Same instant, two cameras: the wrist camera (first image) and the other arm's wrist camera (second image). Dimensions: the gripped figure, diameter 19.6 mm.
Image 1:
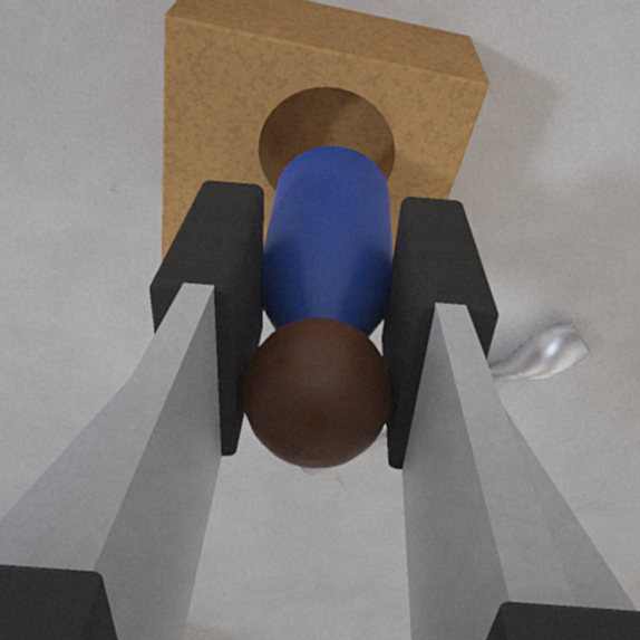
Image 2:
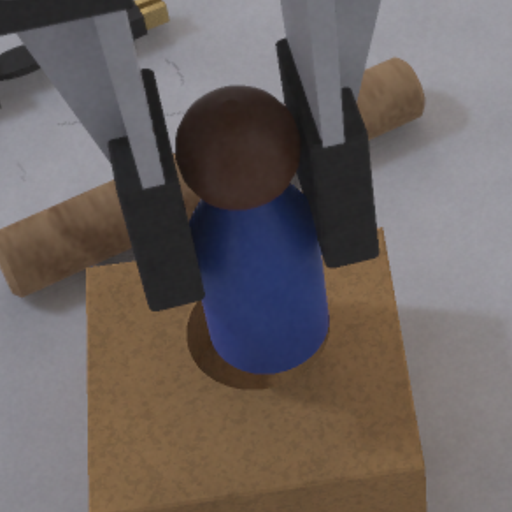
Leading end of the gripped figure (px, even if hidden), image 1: (332, 197)
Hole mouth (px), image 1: (326, 154)
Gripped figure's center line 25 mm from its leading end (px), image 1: (325, 287)
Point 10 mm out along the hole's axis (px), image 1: (323, 182)
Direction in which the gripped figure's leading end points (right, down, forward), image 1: [0.04, -0.65, 0.76]
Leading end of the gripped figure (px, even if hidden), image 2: (269, 323)
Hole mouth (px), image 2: (258, 327)
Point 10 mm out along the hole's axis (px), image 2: (251, 293)
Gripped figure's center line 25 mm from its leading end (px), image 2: (253, 232)
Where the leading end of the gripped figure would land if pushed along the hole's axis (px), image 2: (273, 346)
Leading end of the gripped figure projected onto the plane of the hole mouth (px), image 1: (334, 178)
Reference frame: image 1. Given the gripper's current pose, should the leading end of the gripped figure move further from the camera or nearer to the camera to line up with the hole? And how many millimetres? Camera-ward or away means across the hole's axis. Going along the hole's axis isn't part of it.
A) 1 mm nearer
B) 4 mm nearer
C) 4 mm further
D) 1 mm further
B
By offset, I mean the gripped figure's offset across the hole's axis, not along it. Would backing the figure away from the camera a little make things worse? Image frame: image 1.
Yes
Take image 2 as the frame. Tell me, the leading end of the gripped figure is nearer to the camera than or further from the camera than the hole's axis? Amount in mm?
4 mm nearer
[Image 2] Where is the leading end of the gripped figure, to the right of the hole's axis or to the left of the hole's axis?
Right
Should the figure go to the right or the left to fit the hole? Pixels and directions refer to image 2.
It should go to the left.
